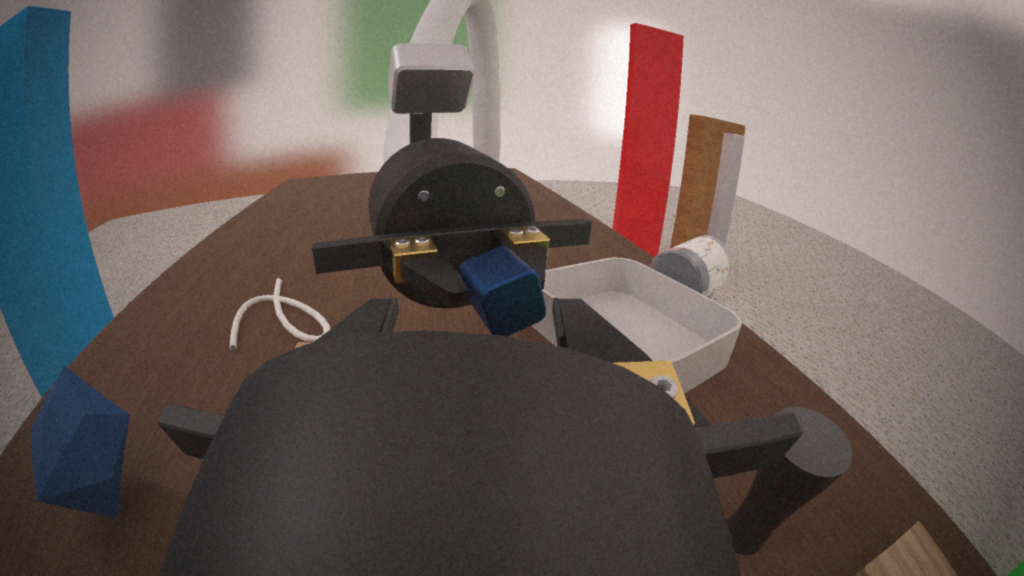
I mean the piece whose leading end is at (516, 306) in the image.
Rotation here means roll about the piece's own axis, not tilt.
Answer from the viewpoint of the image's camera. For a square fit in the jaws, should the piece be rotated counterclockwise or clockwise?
Clockwise
